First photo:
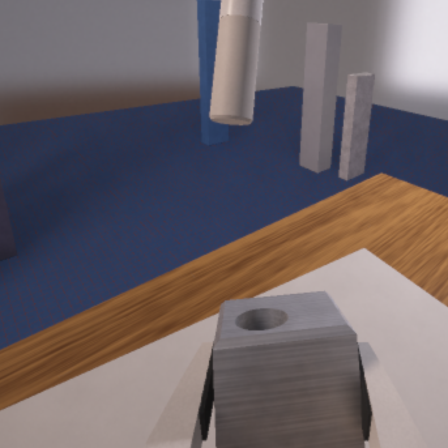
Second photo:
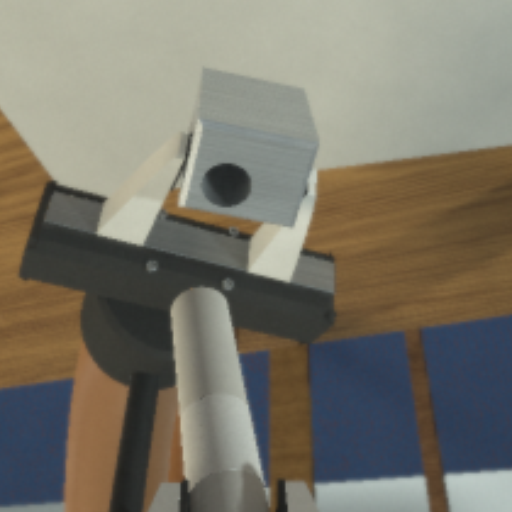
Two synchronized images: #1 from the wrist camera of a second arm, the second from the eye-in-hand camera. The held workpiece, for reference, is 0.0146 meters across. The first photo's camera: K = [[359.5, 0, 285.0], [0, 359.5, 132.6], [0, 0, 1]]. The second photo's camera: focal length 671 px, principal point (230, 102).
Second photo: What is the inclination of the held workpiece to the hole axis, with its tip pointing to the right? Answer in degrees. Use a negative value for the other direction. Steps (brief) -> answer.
Tip at (199, 307)
50 mm back along its center line: (224, 485)
If it were straight, that would be at (189, 486)
The difference has a component of 35.3 px to the right
At about 5.32 px/mm, that's 35.3 / 5.32 = 6.6 mm
Its tail end leans asin(6.6 / 50) = 8° that way, so its tip points to the left
Final answer: -8

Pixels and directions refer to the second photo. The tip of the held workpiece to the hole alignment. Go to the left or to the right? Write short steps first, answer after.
Tip at (199, 307), hole at (226, 185)
Gap along the axis ≈ 65.0 mm
Pushed straight in, it lands at (205, 181)
Its miss has a component of 20.8 px to the left
Scale that way ≈ 2.89 px/mm
Offset = 20.8 / 2.89 = 7.2 mm
Final answer: Right

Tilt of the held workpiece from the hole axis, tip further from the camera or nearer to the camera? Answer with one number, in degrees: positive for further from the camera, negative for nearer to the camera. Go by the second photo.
0
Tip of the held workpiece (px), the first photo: (230, 121)
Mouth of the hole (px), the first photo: (261, 318)
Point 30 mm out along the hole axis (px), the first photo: (257, 224)
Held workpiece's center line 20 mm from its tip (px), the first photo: (236, 65)
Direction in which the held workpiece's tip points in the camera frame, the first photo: [-0.07, 0.99, -0.13]
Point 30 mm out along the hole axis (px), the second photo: (226, 234)
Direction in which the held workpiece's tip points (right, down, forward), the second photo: [-0.14, -0.39, 0.91]
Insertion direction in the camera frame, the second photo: [-0.01, -0.39, 0.92]
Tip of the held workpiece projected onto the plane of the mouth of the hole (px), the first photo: (239, 320)
